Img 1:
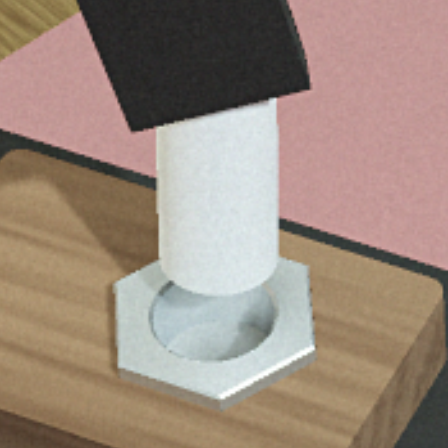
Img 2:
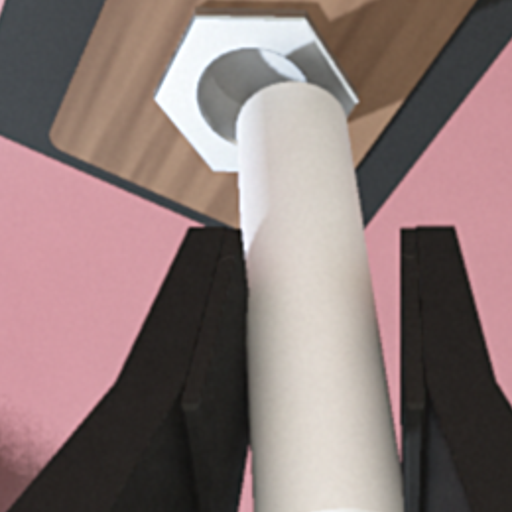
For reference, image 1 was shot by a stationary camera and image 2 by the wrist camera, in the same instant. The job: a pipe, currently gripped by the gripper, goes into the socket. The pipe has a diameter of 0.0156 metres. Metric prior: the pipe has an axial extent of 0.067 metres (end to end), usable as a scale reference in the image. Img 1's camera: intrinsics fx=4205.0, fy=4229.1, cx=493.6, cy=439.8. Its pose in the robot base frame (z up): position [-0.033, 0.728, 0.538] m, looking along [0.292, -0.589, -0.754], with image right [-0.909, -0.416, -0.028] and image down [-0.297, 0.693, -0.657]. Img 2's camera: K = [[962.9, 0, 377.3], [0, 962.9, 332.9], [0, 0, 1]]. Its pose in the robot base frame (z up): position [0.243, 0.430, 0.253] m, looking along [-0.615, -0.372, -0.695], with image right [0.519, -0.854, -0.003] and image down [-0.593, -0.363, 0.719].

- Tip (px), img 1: [218, 257]
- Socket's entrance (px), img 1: [213, 313]
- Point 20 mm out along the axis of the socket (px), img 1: [201, 207]
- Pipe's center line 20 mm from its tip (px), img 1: [216, 136]
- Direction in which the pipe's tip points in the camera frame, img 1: [-0.03, 0.75, 0.66]
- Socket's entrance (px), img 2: [255, 101]
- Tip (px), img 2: [292, 127]
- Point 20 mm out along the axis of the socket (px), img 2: [241, 185]
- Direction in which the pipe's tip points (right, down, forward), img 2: [-0.12, -0.76, 0.64]
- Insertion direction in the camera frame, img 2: [0.00, -0.72, 0.70]
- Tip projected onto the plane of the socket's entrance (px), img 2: [294, 109]
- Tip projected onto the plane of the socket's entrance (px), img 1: [221, 281]
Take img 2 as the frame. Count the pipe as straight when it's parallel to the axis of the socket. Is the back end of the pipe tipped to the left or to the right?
right
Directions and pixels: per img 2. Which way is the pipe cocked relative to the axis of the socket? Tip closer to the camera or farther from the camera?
Closer
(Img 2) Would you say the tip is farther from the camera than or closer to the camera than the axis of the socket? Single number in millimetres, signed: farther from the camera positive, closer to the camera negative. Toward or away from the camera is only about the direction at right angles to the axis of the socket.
0.3
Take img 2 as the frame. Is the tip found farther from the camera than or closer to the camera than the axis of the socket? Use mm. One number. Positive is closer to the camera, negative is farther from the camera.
-0.3
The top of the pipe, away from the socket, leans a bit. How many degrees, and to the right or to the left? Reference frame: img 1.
4° to the right
